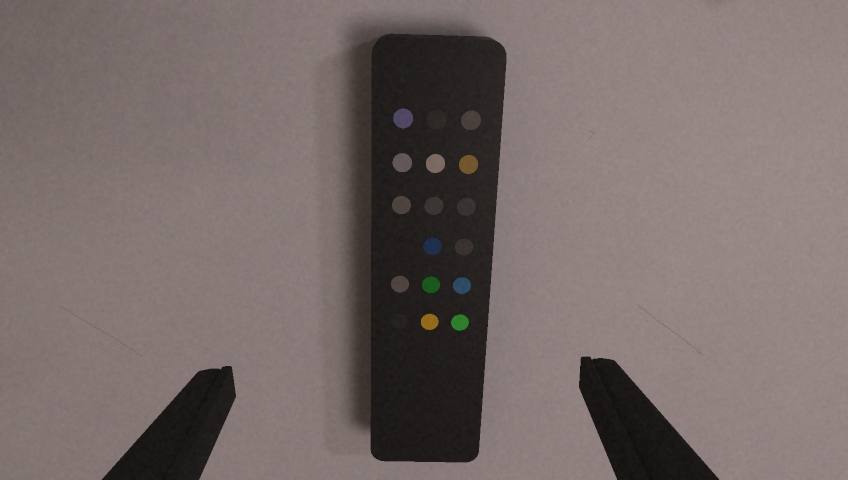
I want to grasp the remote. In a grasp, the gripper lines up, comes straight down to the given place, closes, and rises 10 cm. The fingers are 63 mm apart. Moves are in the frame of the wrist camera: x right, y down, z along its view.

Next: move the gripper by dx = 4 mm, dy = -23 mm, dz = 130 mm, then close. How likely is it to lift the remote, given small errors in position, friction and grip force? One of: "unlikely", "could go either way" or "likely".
could go either way

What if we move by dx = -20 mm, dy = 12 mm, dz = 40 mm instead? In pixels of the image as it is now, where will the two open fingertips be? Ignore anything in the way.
(197, 394) and (457, 387)

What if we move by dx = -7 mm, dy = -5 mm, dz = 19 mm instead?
(226, 340) and (525, 332)

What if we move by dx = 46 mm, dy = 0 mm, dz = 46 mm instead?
(470, 342) and (719, 336)

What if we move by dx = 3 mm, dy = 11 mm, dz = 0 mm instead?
(248, 440) and (593, 431)

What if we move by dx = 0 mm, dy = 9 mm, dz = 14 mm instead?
(254, 410) and (563, 401)

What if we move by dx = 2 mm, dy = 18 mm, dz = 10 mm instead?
(256, 463) and (575, 455)
